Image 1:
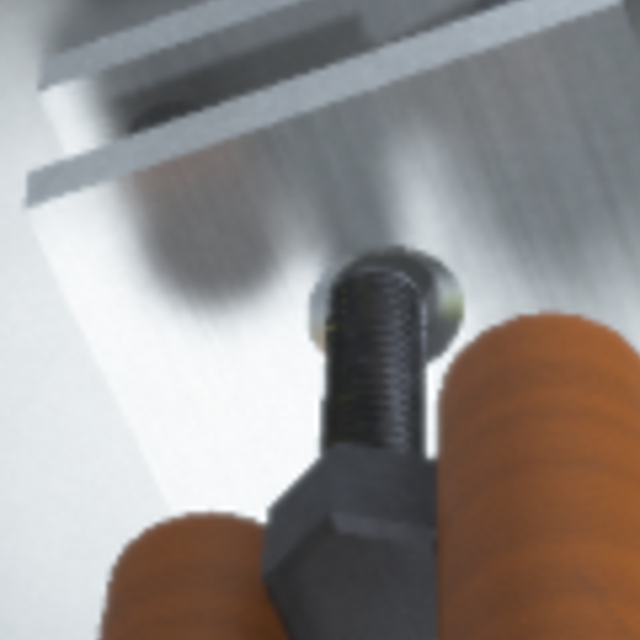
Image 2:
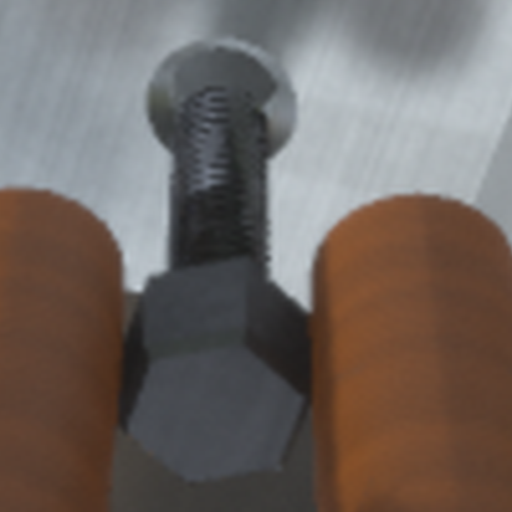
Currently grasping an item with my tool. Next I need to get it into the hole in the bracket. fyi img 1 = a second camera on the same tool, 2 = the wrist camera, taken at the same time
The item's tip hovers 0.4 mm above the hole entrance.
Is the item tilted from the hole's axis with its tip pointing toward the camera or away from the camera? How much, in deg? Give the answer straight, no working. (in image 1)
1° away

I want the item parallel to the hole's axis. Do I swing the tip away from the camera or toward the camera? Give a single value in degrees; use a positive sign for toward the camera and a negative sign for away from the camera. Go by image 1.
1

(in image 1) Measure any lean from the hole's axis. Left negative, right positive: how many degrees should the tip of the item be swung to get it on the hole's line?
-5°

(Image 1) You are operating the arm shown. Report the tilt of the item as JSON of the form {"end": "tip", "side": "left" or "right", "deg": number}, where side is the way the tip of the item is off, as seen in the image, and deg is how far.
{"end": "tip", "side": "right", "deg": 5}

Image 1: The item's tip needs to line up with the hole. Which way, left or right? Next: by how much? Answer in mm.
0 mm
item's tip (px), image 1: [376, 306]
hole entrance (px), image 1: [385, 313]
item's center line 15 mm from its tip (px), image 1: [370, 507]
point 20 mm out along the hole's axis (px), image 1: [424, 597]
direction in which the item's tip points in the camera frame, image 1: [0.00, -0.37, 0.93]
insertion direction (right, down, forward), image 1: [-0.10, -0.38, 0.92]
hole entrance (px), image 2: [221, 106]
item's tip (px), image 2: [220, 123]
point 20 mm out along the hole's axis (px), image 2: [184, 350]
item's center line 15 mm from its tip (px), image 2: [217, 319]
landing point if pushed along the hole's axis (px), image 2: [221, 120]
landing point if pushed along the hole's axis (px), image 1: [376, 302]
